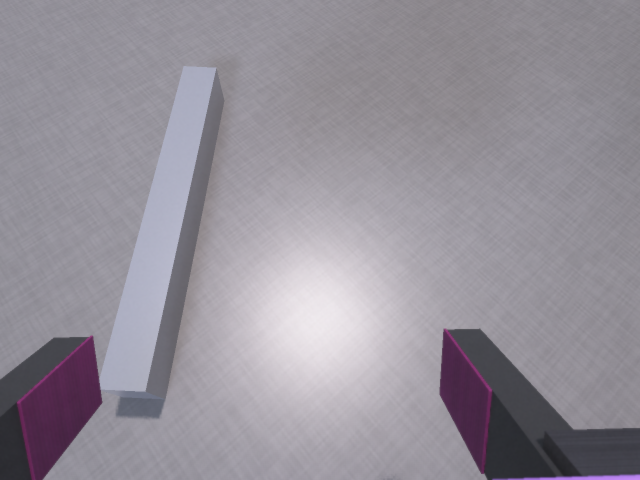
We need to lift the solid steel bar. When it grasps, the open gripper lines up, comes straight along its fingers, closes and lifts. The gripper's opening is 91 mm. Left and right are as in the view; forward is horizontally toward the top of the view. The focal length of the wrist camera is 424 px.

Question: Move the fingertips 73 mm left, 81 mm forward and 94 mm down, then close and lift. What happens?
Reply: It swings in the fingers, since they grip too far from its center of mass.

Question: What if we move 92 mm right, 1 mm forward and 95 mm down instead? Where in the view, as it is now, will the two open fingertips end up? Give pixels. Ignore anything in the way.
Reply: (386, 403) and (577, 398)

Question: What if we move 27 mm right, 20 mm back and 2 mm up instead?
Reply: (189, 456) and (565, 445)

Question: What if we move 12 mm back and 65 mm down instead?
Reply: (165, 430) and (399, 423)

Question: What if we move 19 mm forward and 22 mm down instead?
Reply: (142, 321) and (415, 315)
